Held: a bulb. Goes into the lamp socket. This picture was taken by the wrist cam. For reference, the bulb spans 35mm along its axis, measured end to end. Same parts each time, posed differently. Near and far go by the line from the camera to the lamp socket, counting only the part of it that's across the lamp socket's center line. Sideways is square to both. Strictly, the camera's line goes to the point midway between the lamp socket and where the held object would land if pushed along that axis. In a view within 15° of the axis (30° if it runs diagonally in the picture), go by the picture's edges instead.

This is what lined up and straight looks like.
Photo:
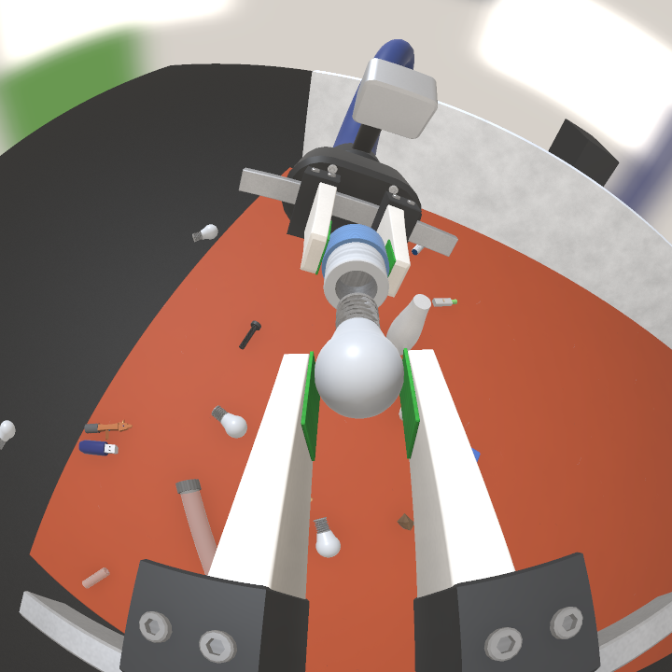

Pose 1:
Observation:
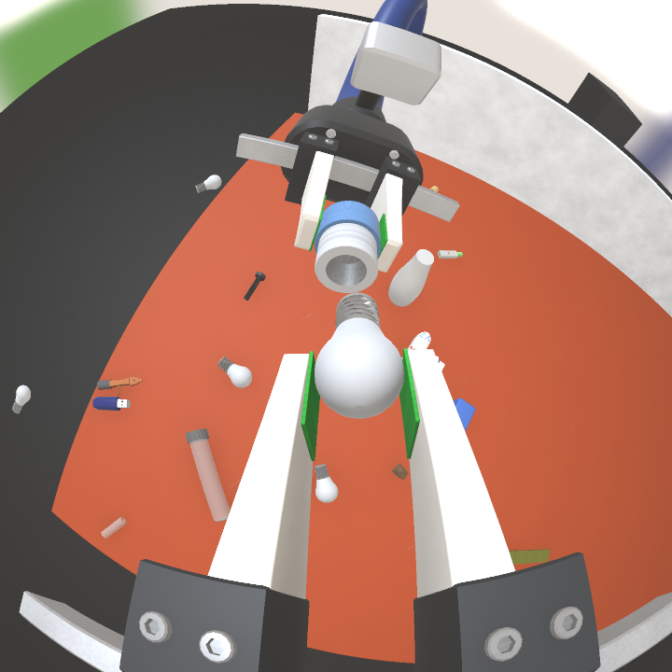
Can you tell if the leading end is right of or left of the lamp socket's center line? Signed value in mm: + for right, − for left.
3.8

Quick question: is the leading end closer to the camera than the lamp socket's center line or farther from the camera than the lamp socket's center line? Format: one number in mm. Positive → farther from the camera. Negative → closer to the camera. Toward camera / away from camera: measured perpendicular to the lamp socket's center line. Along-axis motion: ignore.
-0.4
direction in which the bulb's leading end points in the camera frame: [0.03, -0.65, 0.76]

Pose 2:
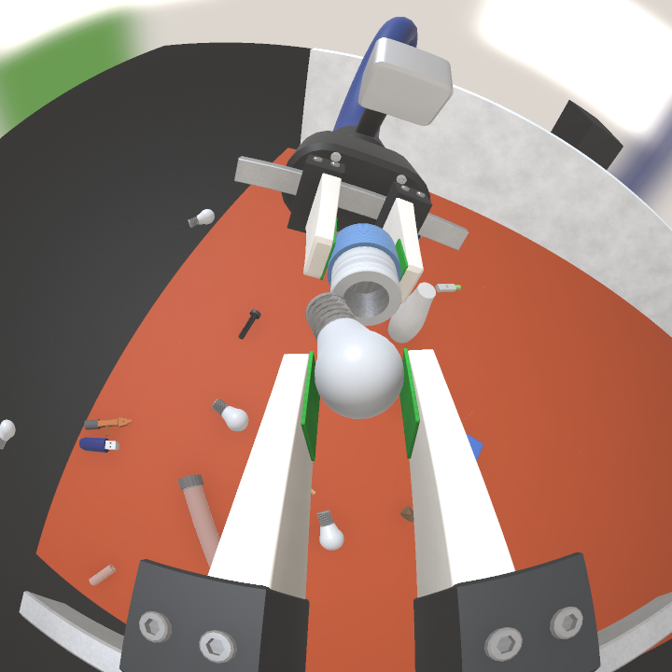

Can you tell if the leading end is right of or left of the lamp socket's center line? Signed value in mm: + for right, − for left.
-11.4

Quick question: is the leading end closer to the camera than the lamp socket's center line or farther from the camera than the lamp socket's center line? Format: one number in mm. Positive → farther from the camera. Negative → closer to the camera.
0.7
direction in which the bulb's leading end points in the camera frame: [-0.33, -0.65, 0.69]

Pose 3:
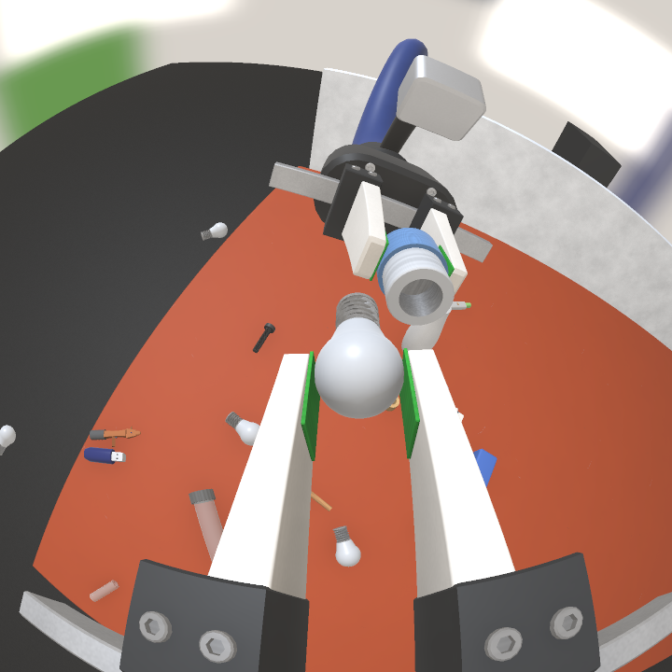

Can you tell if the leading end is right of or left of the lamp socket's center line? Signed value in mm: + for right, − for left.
-18.7
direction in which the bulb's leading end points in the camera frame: [0.03, -0.65, 0.76]

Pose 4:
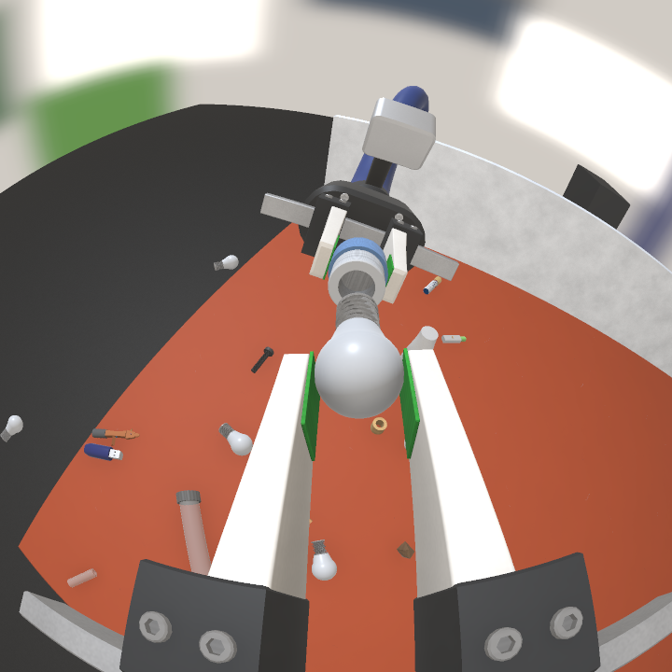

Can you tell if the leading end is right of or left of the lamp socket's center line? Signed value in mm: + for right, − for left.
0.8

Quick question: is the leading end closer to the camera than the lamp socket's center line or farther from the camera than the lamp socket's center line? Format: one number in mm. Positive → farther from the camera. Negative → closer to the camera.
-3.2
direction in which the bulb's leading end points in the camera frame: [0.03, -0.65, 0.76]

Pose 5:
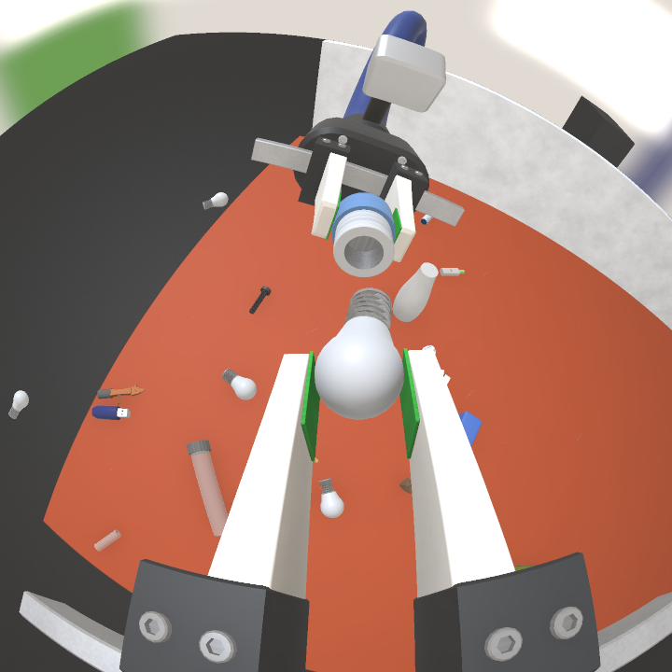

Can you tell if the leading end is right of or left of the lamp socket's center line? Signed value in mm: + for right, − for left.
1.8

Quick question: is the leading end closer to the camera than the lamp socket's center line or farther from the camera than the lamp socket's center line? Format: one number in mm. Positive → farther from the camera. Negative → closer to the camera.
2.1
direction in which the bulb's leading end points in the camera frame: [0.19, -0.71, 0.68]

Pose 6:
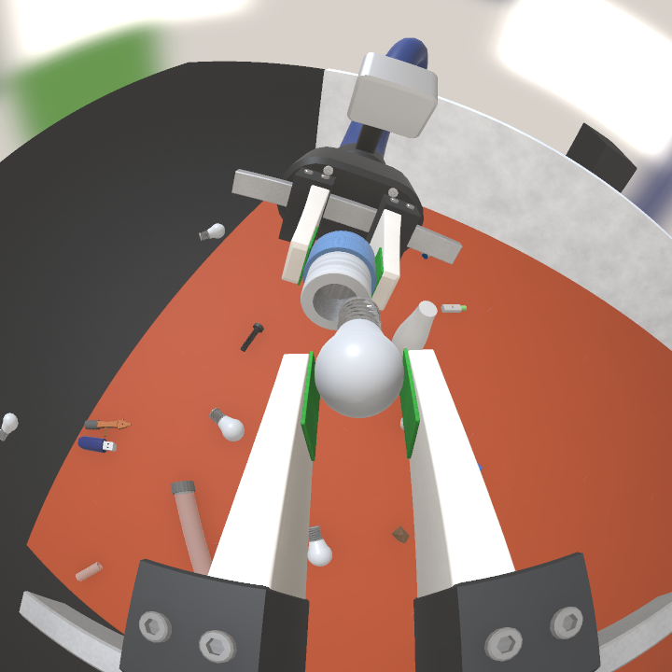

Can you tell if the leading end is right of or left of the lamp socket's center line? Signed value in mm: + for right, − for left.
7.1

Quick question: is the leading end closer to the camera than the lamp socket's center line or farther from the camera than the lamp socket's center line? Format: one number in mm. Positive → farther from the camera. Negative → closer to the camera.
1.8
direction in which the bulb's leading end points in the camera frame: [0.06, -0.60, 0.80]

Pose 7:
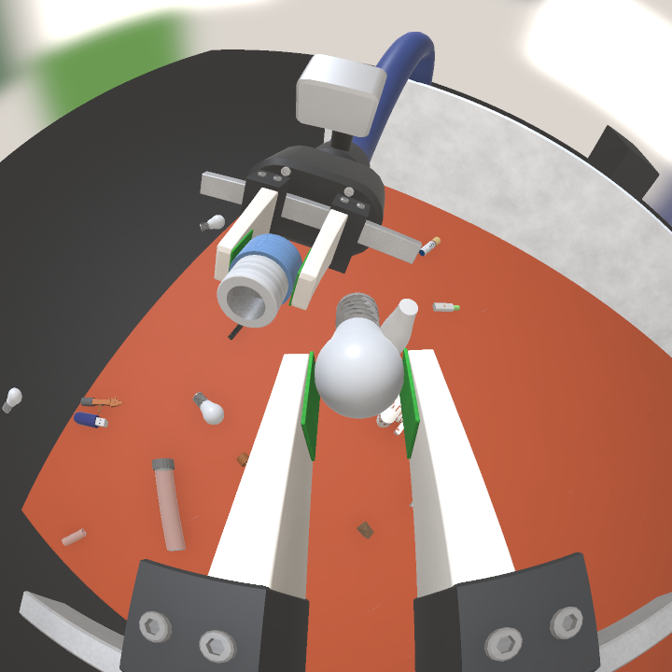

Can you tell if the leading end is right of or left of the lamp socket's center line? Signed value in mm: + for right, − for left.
31.3

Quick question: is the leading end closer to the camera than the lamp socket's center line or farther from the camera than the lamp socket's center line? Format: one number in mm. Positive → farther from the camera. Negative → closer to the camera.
-15.5
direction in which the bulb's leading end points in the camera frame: [0.03, -0.65, 0.76]
